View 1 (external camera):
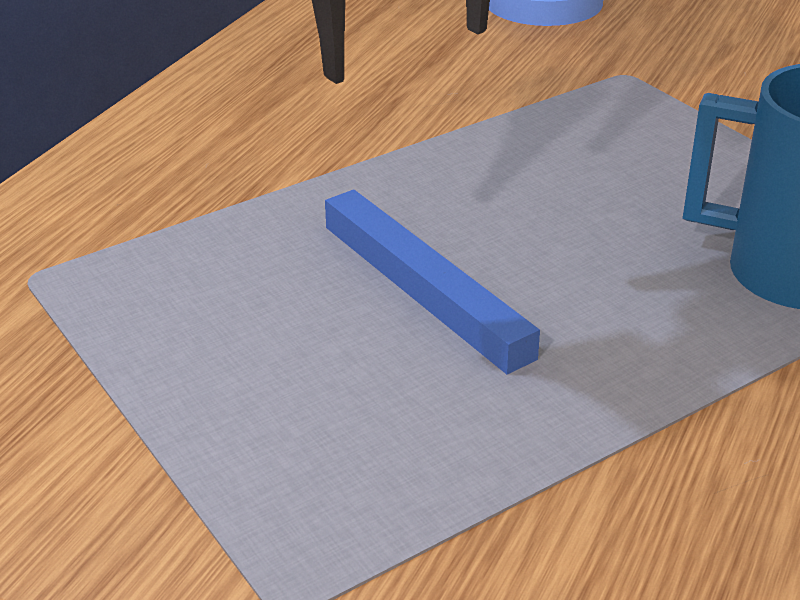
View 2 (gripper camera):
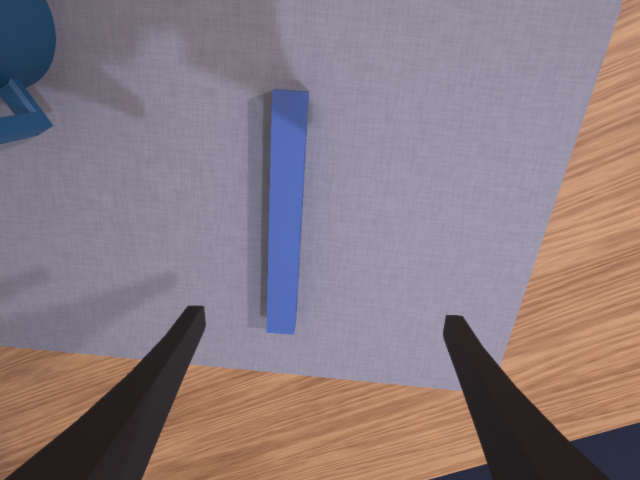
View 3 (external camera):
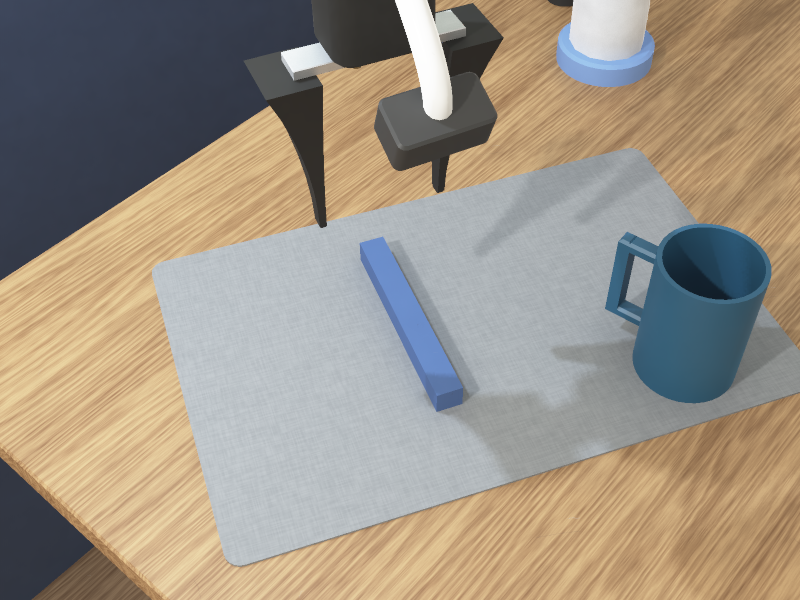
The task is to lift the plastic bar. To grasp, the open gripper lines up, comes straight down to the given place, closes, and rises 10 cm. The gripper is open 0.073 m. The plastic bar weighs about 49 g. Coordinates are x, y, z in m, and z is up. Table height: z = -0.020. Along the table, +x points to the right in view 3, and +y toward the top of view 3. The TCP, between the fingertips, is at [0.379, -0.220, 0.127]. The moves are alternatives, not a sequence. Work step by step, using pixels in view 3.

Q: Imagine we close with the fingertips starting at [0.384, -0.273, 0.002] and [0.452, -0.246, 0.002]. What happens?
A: Open fingertips: [392, 399] and [492, 366]
Their height above the table: 0.022 m
Way in: clear.
Between the pads: nothing. They close 0.003 m short of it.
Answer: The fingers miss it, and close on air.

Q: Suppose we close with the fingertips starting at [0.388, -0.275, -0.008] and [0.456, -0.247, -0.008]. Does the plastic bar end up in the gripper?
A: Open fingertips: [398, 410] and [497, 377]
Their height above the table: 0.012 m
Way in: clear.
The fingers overlap it by 0.007 m from their tips.
Width at the pads: 0.019 m
Once gripped, the pads press on it head-on.
Weight: about 49 g
Center of mass: [408, 319], 0.076 m horizontally from the middle of where it's gripped
The pads can hold that.
Answer: Yes.

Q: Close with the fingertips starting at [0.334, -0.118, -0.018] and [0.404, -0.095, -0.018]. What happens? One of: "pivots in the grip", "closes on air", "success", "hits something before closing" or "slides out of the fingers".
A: Open fingertips: [330, 255] and [418, 233]
Their height above the table: 0.002 m
Way in: clear.
Between the pads: nothing. They close 0.005 m to the side of it.
Answer: closes on air
